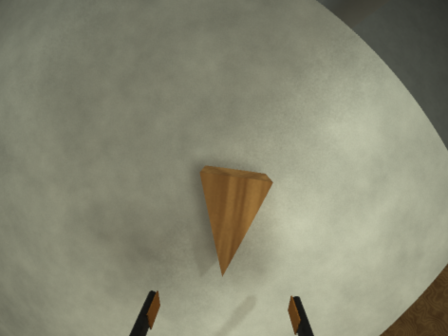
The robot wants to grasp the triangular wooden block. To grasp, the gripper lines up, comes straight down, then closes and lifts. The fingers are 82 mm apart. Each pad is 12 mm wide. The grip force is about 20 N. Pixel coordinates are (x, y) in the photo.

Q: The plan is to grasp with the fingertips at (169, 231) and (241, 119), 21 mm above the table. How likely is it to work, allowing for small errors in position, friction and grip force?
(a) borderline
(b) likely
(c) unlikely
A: a
